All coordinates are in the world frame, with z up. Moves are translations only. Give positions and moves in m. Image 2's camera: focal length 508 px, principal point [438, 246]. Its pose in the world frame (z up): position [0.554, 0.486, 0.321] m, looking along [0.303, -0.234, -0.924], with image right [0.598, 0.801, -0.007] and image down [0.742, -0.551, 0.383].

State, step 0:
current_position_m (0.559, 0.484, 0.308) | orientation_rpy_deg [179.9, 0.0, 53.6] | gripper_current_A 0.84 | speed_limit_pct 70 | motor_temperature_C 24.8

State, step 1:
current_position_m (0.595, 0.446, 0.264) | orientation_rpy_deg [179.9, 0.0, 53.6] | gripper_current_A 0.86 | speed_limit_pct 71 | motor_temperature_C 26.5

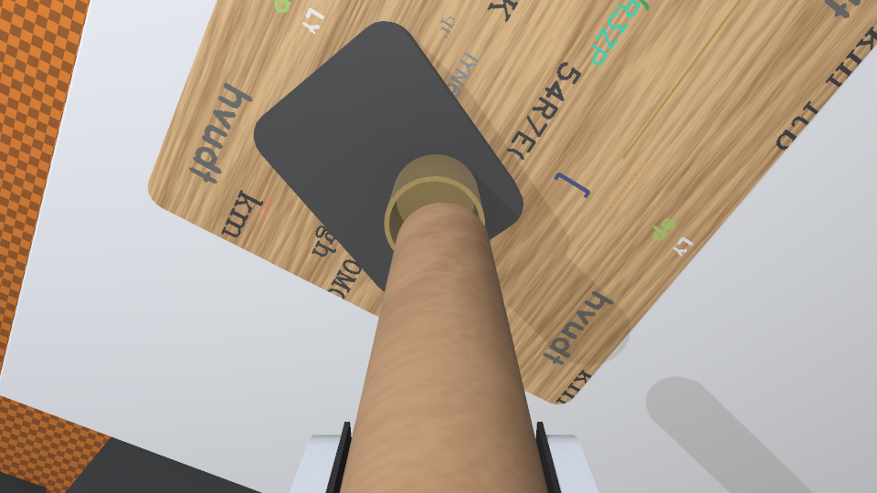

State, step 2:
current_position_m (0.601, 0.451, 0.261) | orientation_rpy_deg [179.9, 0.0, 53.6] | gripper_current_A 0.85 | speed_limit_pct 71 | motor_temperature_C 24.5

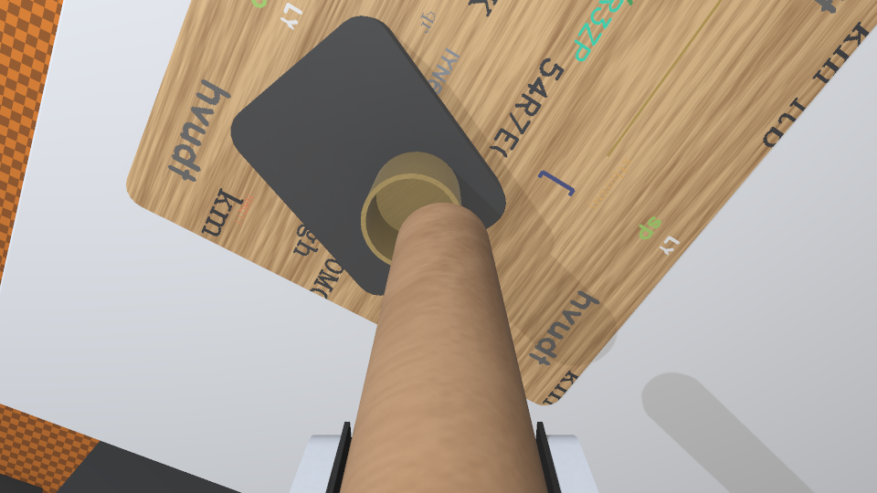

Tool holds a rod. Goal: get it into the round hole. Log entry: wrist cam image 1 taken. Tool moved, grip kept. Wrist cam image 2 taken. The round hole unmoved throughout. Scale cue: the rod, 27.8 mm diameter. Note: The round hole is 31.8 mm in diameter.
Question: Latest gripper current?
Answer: 0.85 A
